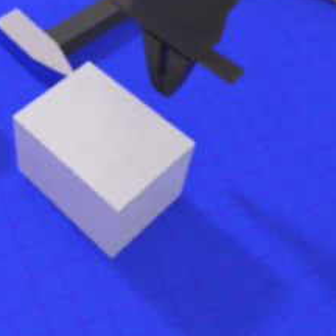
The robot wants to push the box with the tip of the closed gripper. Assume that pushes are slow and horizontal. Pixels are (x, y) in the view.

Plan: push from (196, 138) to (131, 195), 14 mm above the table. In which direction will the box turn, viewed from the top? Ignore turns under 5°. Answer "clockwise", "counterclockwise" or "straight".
clockwise
